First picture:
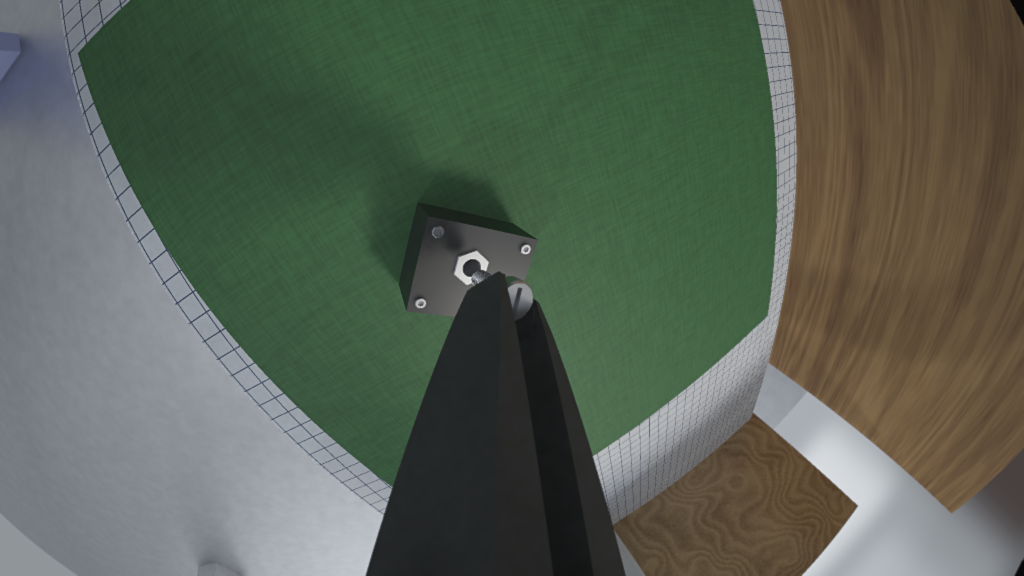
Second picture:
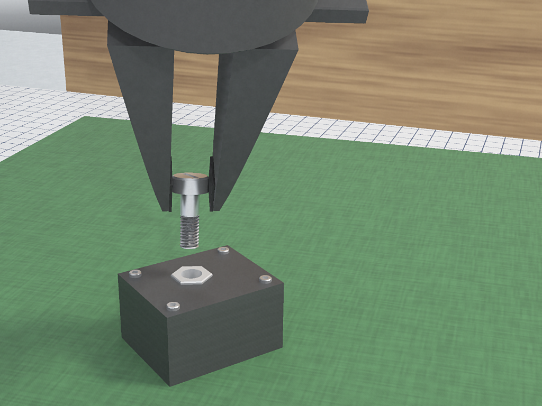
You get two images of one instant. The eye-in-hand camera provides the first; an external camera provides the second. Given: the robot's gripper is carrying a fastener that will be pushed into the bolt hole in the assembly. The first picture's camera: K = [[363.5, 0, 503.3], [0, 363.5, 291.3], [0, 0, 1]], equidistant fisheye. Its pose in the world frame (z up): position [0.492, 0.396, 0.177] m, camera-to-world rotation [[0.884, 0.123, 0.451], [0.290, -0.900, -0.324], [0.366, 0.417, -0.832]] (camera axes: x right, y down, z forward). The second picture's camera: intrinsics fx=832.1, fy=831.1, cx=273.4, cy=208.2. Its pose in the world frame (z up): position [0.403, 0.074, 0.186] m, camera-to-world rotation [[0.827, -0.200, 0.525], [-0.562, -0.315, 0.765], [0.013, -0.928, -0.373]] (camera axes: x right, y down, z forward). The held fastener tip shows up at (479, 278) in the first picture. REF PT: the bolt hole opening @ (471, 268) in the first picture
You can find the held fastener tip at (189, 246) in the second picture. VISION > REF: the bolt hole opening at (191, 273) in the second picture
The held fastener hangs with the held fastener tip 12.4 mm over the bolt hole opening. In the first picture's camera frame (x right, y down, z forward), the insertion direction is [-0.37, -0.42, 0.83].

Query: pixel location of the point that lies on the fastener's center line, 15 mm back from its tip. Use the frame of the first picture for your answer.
(496, 289)
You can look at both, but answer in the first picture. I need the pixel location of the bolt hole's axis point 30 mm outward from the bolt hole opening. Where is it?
(495, 296)
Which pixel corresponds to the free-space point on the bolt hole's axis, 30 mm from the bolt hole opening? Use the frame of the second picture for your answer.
(189, 206)
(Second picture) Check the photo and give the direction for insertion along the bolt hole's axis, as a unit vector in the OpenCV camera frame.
[-0.01, 0.93, 0.37]
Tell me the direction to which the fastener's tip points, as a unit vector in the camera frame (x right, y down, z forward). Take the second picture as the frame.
[-0.04, 0.98, 0.21]
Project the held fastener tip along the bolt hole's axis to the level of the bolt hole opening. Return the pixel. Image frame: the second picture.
(190, 273)
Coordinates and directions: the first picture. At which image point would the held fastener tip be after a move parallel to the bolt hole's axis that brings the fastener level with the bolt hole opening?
(470, 267)
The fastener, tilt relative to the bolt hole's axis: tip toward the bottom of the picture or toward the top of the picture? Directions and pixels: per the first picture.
Down
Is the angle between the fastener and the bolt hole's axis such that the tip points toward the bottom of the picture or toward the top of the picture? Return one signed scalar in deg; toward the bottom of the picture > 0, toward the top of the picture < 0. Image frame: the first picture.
5
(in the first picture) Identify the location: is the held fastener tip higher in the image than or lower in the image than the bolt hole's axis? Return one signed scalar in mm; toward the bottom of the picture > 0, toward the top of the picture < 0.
-0.4
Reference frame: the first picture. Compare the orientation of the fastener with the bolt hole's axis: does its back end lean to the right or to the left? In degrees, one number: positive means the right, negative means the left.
9
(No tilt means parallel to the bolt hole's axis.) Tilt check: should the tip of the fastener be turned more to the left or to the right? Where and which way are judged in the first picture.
right
